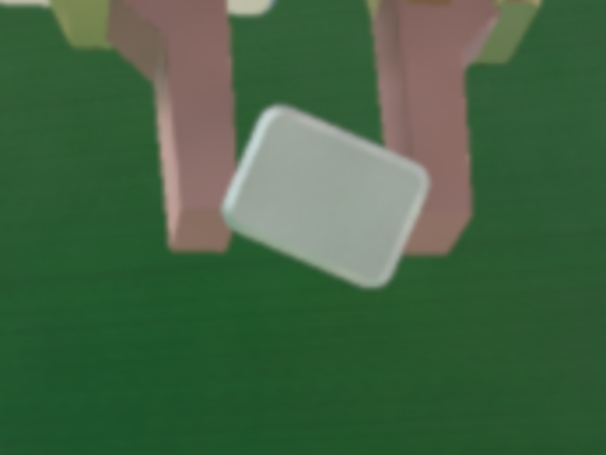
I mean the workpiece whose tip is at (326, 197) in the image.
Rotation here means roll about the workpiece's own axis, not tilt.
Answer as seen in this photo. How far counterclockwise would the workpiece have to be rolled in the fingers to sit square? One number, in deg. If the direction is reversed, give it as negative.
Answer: 22
